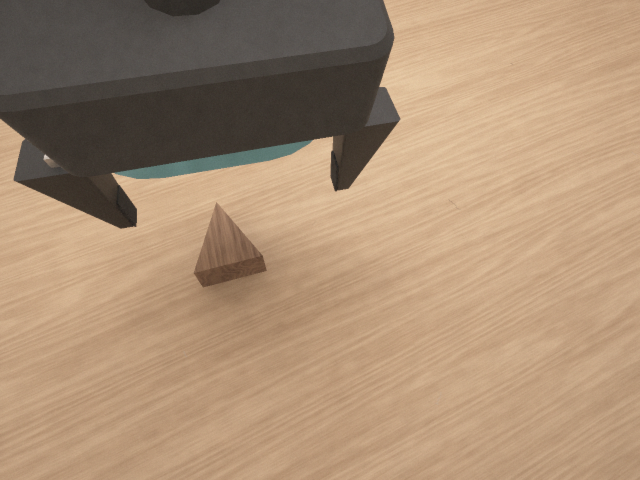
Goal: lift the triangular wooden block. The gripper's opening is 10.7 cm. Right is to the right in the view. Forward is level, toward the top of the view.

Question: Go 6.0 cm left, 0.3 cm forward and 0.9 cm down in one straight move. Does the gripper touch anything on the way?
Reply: No.
